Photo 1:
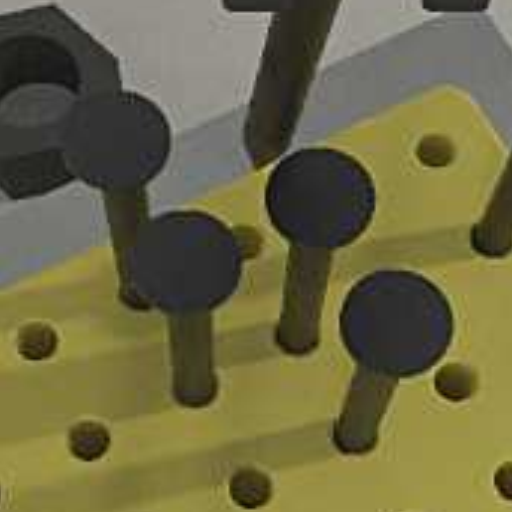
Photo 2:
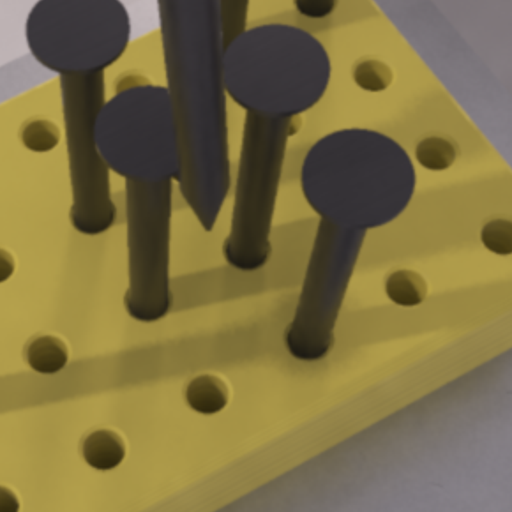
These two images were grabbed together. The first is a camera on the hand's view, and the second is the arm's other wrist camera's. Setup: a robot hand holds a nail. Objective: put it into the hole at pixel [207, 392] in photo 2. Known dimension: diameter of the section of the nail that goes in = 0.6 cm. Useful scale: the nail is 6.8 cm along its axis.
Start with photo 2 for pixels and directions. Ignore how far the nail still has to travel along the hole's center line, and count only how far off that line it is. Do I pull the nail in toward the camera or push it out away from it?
Pull it in toward the camera, 6.9 mm.

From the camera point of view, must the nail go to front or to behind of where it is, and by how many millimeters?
To front, 6.9 mm

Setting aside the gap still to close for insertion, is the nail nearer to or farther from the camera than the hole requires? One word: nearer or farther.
farther

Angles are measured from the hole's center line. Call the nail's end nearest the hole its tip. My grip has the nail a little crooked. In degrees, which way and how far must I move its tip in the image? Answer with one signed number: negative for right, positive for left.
6°

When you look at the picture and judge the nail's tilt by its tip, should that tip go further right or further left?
The tip should go further left.

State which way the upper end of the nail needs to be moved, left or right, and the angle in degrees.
Right, 6 degrees

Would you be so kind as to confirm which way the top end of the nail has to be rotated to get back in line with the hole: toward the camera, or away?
Toward

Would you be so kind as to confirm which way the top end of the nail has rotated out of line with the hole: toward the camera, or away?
Away

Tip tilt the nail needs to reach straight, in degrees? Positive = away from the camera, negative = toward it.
+4°

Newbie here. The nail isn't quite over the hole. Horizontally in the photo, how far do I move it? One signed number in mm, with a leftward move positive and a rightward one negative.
-2.3 mm

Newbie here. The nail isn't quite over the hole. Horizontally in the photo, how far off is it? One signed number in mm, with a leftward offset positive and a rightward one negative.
+2.3 mm

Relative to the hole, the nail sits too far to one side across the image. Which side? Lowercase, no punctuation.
left
